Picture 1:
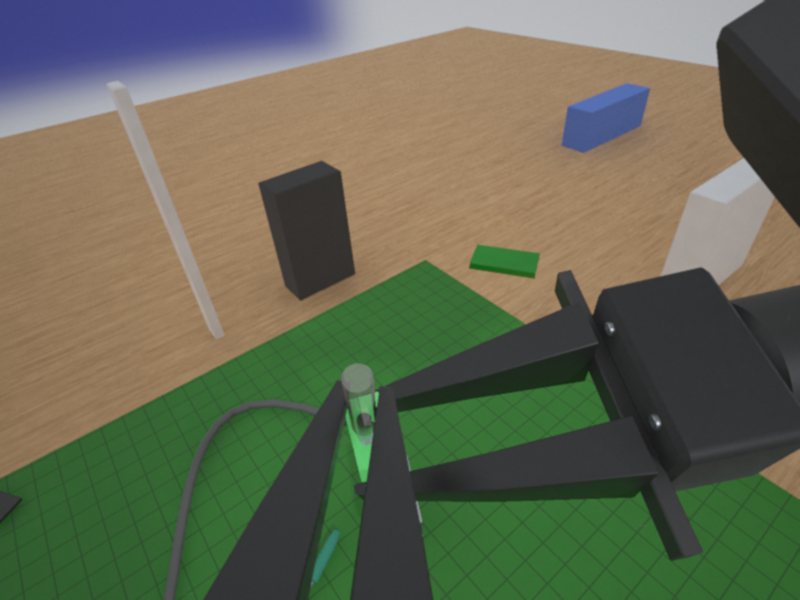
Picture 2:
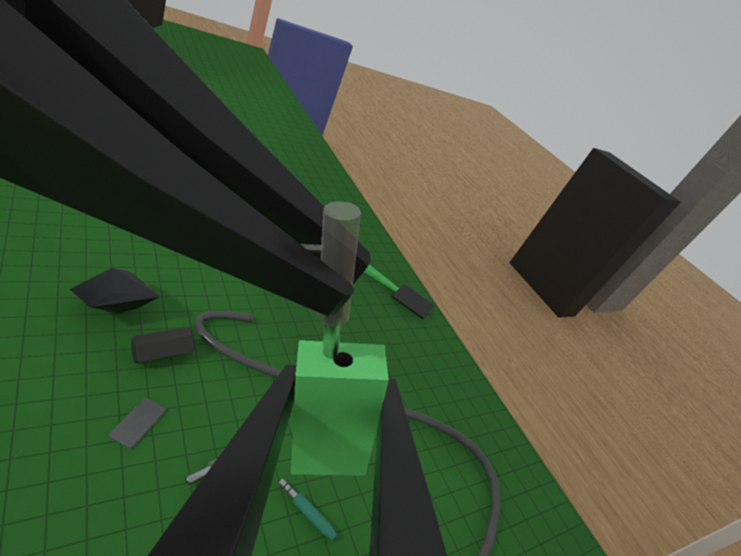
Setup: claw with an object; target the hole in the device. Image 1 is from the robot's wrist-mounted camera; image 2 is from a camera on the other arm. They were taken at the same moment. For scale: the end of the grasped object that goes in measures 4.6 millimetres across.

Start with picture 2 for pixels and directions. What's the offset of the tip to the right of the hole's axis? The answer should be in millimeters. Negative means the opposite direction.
-3.8
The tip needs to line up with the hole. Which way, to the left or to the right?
right
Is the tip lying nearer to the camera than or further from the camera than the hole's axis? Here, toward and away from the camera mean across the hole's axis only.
further
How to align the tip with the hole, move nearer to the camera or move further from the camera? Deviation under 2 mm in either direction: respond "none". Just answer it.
none
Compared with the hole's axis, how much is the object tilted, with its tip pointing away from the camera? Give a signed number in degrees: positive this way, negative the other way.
0.6
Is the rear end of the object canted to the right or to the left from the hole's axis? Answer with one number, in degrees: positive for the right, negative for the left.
-1.3
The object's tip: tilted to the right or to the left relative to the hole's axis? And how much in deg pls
right, 1.3 deg
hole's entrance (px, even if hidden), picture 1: (368, 428)
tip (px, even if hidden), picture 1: (367, 439)
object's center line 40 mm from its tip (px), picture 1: (358, 387)
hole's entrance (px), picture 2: (343, 359)
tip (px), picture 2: (330, 353)
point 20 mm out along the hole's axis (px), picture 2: (351, 305)
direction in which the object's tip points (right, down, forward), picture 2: [-0.11, 0.79, 0.61]
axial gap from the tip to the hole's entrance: 0.4 mm
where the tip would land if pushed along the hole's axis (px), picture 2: (330, 354)
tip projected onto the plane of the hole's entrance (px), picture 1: (367, 440)
